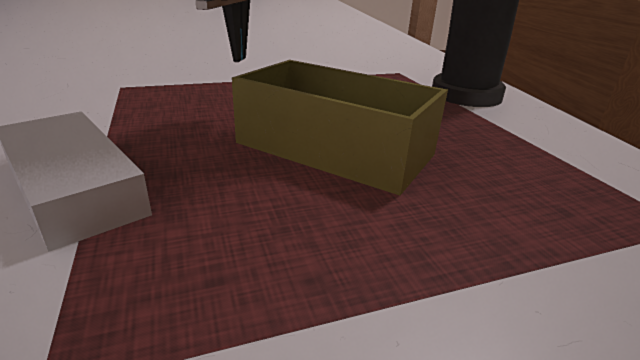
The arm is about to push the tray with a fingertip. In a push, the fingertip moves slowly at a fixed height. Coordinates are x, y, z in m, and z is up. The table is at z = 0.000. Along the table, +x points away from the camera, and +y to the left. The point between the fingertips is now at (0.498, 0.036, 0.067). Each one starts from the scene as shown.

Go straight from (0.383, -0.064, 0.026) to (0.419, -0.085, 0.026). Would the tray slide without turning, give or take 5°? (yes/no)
no

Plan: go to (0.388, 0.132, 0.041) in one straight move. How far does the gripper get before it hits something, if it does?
All the way

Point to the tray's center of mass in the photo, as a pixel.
(336, 124)
